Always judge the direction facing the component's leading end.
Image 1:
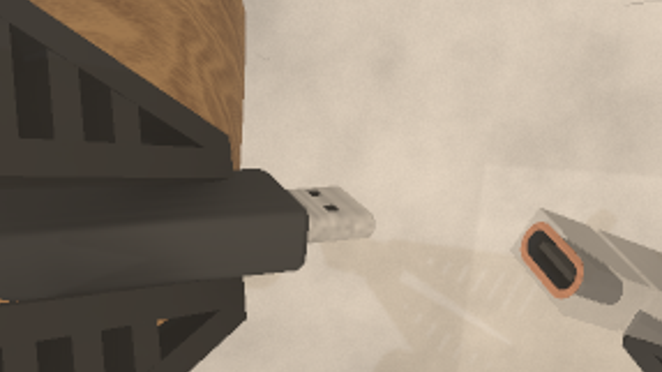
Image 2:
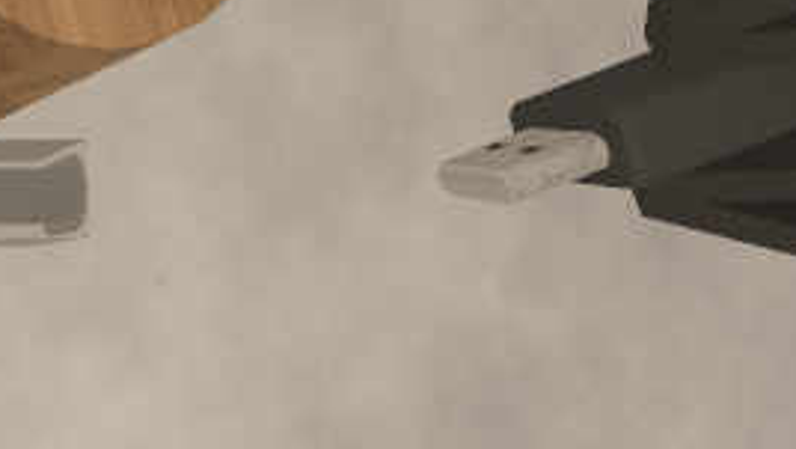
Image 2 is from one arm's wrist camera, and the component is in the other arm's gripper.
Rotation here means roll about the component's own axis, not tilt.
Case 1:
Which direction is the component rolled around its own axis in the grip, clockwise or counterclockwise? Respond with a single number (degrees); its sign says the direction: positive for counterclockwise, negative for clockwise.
26
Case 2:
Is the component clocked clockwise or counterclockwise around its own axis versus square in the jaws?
counterclockwise
